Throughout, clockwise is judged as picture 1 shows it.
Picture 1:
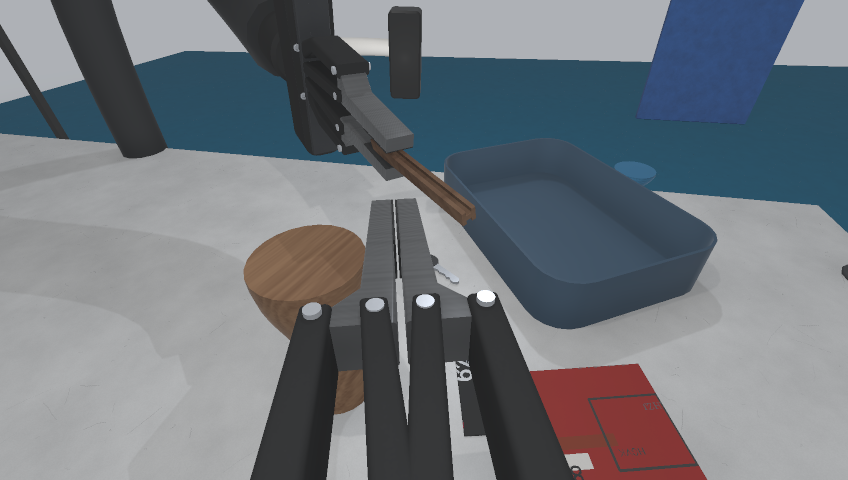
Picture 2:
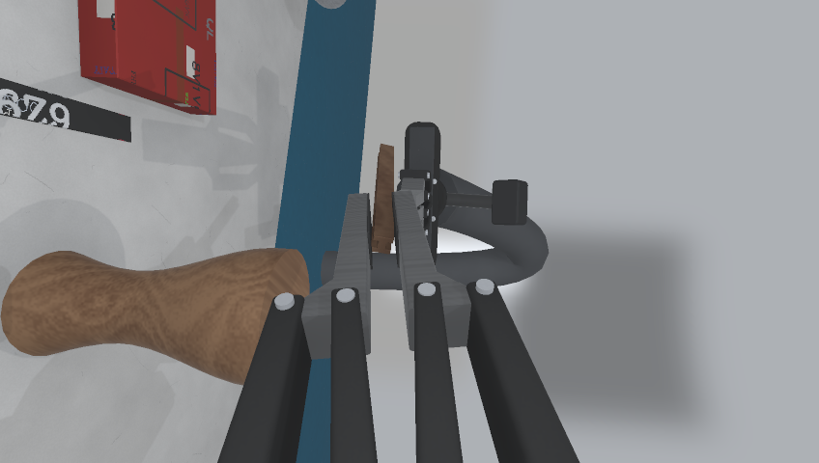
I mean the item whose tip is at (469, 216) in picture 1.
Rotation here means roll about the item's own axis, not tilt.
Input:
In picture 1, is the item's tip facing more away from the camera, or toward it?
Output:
Toward

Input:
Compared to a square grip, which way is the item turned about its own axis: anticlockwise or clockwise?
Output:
Anticlockwise

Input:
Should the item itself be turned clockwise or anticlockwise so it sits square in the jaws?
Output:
Clockwise
